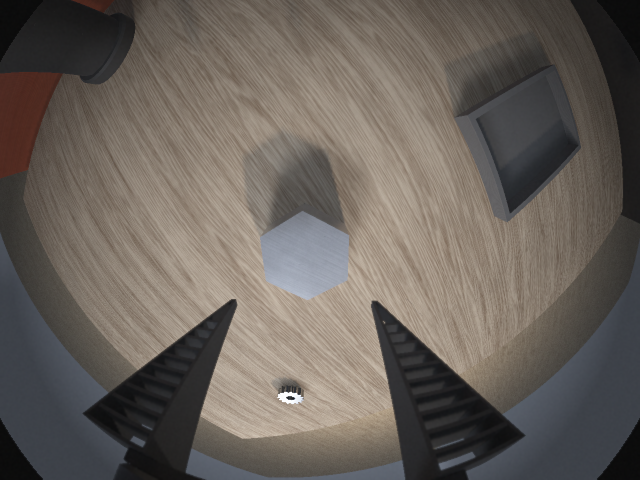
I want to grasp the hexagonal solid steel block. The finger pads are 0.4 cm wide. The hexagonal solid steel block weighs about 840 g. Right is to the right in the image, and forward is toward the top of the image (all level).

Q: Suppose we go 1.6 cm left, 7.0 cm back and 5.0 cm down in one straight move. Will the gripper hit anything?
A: No.
